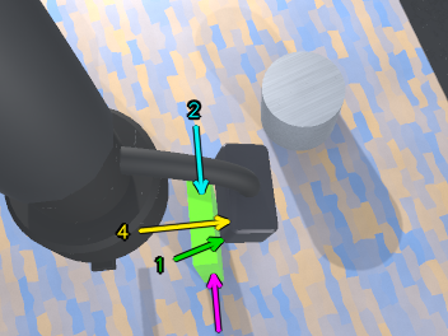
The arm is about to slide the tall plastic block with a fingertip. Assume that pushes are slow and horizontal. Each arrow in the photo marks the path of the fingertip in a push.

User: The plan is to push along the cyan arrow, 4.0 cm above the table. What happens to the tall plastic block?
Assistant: It slides along with almost no turn.
